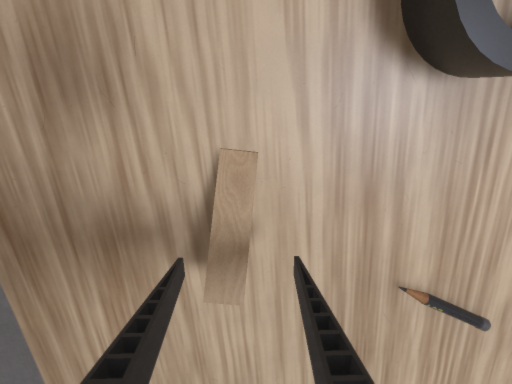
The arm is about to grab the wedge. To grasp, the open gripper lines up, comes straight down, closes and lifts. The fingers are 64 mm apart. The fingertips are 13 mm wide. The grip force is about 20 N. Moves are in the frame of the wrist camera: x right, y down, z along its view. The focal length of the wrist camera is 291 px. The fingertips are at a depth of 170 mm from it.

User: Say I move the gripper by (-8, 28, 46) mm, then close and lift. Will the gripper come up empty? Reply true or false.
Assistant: true
